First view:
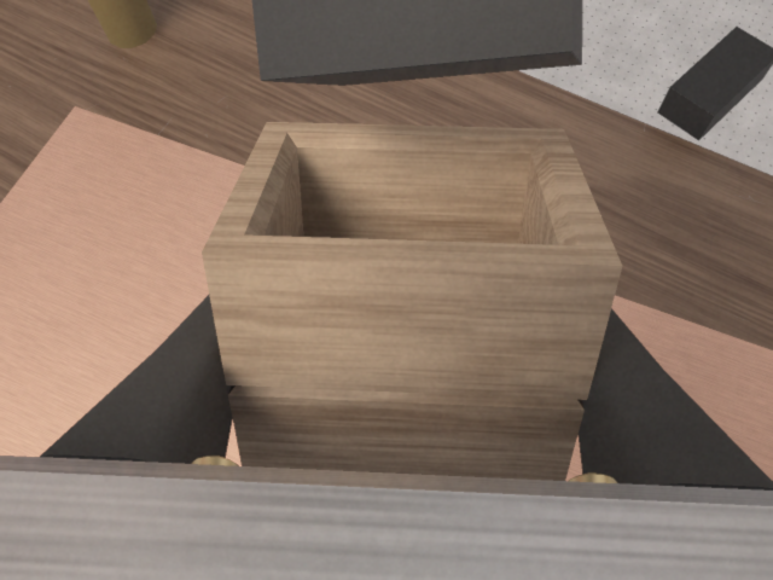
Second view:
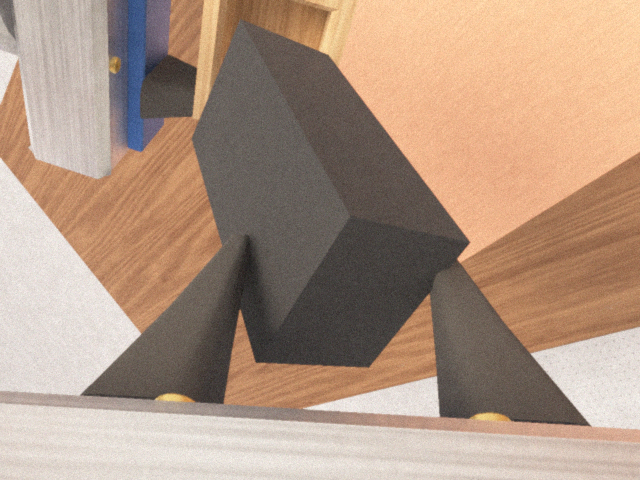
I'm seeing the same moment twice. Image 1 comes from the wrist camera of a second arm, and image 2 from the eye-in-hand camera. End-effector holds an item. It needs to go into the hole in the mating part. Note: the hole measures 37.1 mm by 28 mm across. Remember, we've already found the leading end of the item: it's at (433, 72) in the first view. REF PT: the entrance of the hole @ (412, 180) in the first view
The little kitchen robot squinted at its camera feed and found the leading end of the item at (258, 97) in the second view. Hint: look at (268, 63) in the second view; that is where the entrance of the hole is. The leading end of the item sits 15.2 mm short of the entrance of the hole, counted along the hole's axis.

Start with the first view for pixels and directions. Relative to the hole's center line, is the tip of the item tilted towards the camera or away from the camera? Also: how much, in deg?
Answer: 21° towards

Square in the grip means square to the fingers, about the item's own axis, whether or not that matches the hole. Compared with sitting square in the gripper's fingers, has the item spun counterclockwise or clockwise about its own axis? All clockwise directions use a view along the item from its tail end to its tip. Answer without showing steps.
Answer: clockwise

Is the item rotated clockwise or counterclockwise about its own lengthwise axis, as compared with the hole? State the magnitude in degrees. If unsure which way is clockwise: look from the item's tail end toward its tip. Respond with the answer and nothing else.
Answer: 15° clockwise

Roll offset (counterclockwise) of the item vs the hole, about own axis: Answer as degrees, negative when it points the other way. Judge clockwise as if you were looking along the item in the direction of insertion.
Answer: -15

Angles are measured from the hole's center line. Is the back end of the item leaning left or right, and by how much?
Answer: Left, 5°
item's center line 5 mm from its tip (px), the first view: (431, 30)
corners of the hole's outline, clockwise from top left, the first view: (296, 137), (532, 142), (562, 237), (260, 228)
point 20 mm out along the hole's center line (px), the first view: (417, 32)
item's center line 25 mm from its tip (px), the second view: (283, 146)
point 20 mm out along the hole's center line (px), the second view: (257, 98)
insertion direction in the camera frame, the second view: [0.07, -0.69, 0.72]
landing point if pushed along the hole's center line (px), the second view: (266, 70)
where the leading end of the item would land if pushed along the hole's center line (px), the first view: (427, 181)

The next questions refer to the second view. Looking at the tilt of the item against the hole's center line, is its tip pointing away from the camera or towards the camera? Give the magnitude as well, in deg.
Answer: 7° away

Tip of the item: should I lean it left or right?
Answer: Right.

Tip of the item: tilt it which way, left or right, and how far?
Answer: 21° to the right
